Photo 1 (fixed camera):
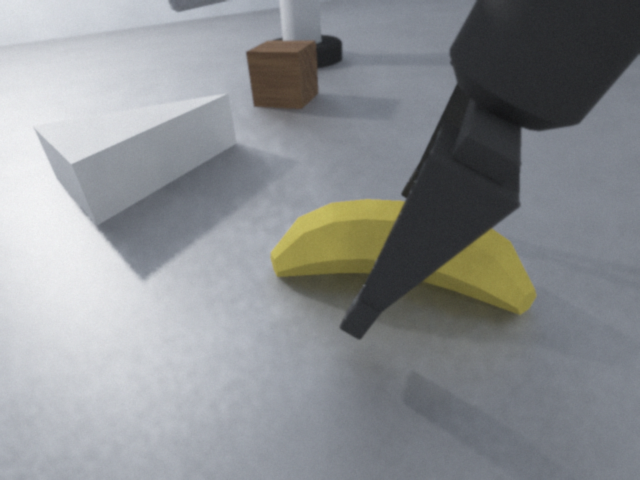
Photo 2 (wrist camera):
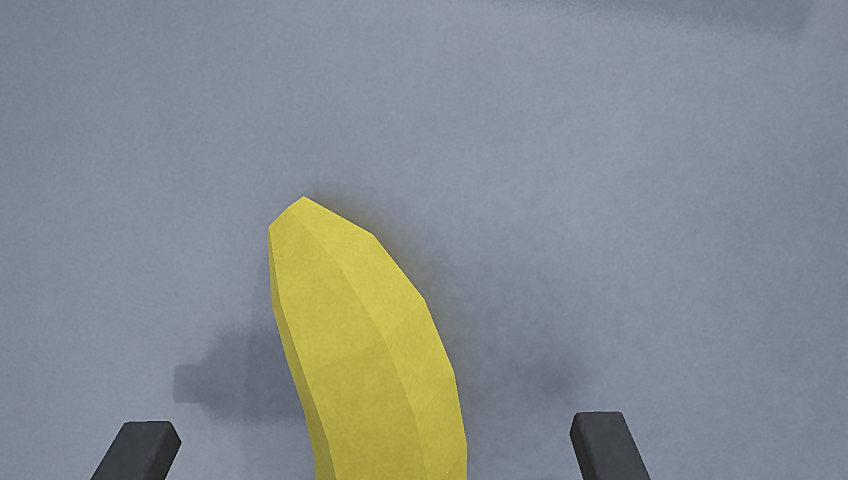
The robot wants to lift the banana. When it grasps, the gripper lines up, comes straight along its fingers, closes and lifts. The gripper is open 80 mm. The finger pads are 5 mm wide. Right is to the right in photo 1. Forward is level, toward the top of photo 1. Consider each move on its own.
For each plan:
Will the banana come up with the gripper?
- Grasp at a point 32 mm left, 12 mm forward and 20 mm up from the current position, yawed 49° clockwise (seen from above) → No
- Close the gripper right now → Yes
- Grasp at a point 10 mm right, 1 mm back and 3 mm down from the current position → Yes
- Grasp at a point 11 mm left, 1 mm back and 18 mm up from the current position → No
